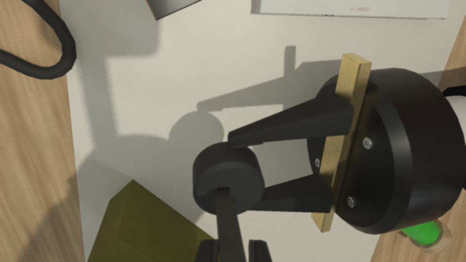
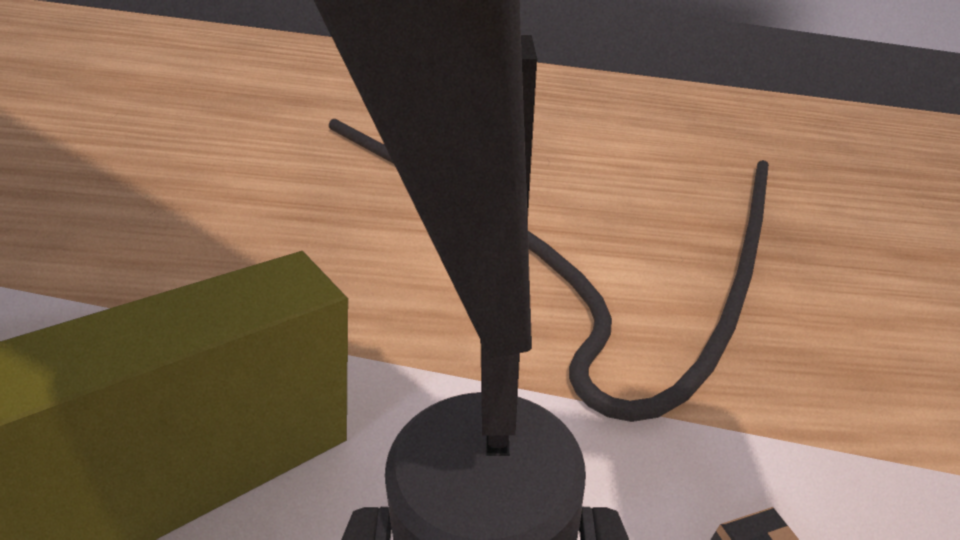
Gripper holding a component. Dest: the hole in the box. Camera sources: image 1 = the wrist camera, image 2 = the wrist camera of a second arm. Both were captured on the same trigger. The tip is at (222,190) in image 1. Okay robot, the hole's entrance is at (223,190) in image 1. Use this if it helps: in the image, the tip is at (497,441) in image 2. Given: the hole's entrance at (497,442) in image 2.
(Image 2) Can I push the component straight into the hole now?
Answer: Yes. It's lined up and straight, so guide it straight in.
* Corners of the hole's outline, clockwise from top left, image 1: (217,188), (229,187), (229,193), (217,194)
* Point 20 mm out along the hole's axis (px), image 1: (228,229)
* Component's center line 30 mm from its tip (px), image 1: (231,254)
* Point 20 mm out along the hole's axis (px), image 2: (499,344)
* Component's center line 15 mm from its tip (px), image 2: (499,369)
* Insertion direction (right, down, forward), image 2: [0.00, 0.83, 0.56]
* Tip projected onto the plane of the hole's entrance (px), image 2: (497,441)
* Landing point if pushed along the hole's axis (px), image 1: (222,190)

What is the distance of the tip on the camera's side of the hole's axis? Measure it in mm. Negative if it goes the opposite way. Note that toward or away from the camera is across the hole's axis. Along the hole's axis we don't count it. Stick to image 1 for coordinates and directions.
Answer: 0.1
